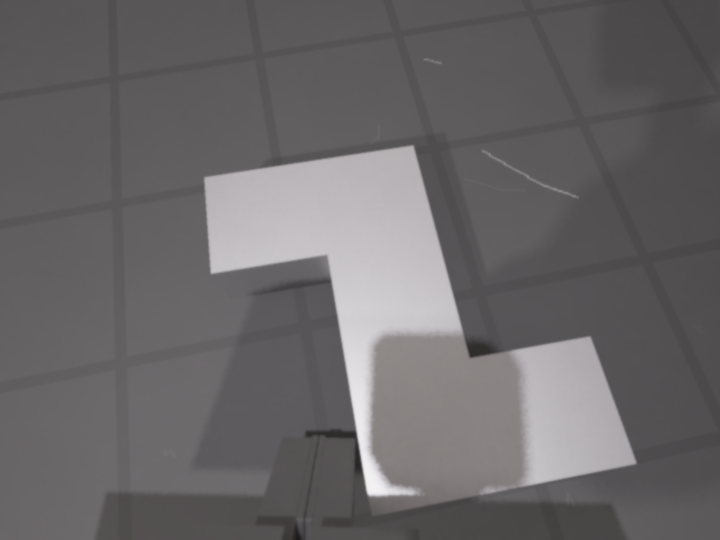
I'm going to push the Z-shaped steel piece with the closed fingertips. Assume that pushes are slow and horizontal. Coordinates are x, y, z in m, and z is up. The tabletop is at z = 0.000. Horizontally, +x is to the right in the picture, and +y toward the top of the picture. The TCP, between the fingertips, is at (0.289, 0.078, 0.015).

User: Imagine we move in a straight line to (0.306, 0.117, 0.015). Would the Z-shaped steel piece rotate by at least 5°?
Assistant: Yes.

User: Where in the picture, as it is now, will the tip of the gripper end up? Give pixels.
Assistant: (390, 311)

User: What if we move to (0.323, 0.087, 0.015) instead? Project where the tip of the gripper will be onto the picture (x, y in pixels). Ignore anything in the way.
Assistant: (463, 429)

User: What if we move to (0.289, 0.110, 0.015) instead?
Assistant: (323, 337)
